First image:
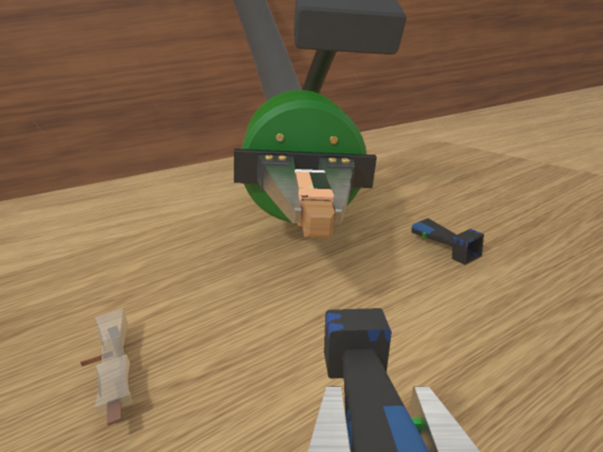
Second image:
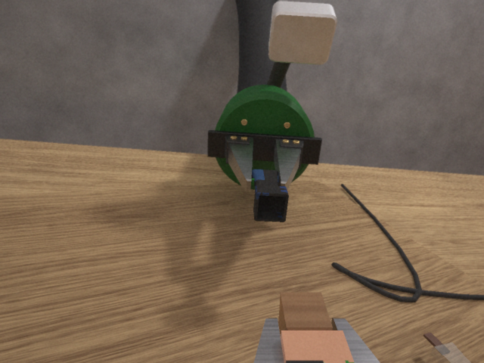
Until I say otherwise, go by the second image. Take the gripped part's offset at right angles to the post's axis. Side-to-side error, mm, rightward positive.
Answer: -2.6 mm
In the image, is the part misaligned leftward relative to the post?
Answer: Yes
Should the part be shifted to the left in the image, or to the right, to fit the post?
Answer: It should be shifted to the right.
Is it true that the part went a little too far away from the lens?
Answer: Yes
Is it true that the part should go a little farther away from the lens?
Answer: No
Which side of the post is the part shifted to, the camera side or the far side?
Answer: The far side, 1.4 mm.
